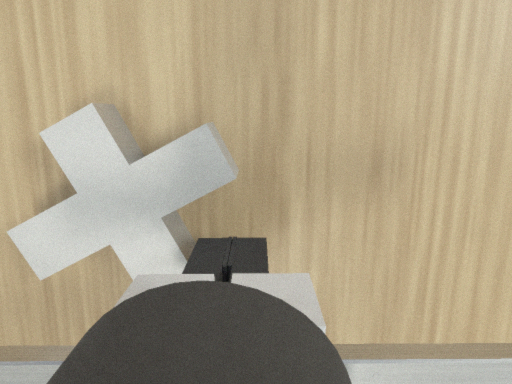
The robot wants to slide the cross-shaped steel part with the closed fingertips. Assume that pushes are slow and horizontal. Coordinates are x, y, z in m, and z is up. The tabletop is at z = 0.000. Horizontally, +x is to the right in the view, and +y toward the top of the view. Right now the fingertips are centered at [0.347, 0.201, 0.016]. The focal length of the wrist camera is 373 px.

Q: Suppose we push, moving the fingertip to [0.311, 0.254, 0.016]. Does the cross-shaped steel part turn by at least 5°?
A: Yes.

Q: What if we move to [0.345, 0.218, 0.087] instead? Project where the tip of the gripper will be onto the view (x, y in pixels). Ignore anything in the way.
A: [200, 322]

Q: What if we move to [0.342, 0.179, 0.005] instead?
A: [224, 298]

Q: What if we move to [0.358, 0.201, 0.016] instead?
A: [263, 261]

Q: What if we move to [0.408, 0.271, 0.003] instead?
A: [393, 74]
